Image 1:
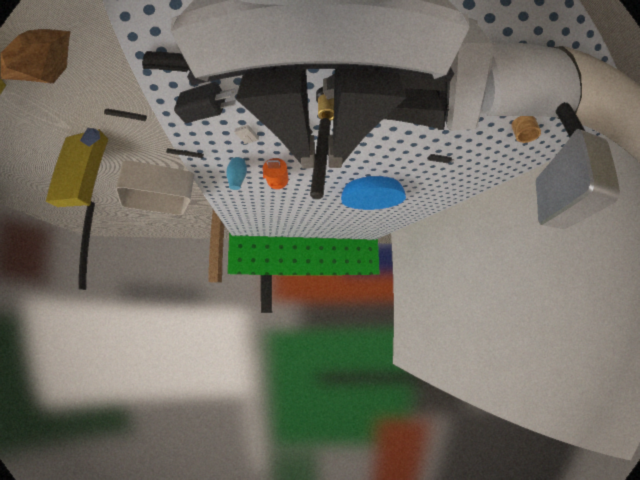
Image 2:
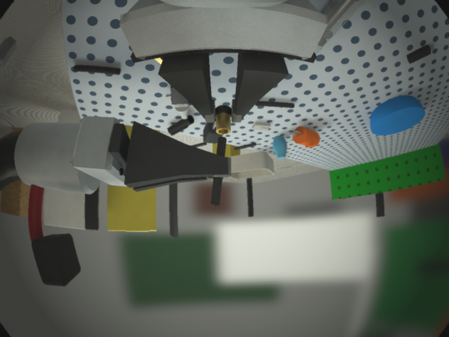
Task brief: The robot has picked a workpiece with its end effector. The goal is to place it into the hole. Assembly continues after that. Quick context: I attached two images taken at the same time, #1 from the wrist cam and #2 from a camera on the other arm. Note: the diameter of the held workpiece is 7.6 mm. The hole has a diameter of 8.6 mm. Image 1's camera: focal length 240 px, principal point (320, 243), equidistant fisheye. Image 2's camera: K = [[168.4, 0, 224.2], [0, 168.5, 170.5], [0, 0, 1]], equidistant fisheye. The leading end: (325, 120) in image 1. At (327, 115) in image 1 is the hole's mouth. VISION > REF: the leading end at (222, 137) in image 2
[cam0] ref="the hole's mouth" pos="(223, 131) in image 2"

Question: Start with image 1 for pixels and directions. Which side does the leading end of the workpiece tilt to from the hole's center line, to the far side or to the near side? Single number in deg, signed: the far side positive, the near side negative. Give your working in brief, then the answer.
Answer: Leading end at (325, 120)
50 mm back along its center line: (318, 184)
If it were straight, that would be at (326, 187)
The difference has a component of 2.9 px to the near side
At about 0.74 px/mm, that's 2.9 / 0.74 = 3.9 mm
Its back end leans asin(3.9 / 50) = 4° that way, so its leading end points to the far side
So: 4
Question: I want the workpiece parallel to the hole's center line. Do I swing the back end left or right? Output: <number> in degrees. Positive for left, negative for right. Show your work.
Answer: Leading end at (325, 120)
50 mm back along its center line: (318, 184)
If it were straight, that would be at (326, 187)
The difference has a component of 8.6 px left
At about 1.77 px/mm, that's 8.6 / 1.77 = 4.9 mm
Its back end leans asin(4.9 / 50) = 6° that way, so its leading end points right
So: -6
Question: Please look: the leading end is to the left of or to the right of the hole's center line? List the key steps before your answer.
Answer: Leading end at (325, 120), hole at (327, 115)
Gap along the axis ≈ 5.2 mm
Pushed straight in, it lands at (325, 115)
Its miss has a component of 2.2 px left
Scale that way ≈ 1.49 px/mm
Offset = 2.2 / 1.49 = 1.5 mm
So: Left
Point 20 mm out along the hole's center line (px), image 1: (328, 138)
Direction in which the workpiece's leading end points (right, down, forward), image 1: [0.09, -0.96, 0.27]
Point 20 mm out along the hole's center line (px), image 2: (223, 153)
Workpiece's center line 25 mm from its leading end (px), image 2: (219, 165)
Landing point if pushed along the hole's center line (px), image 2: (222, 132)
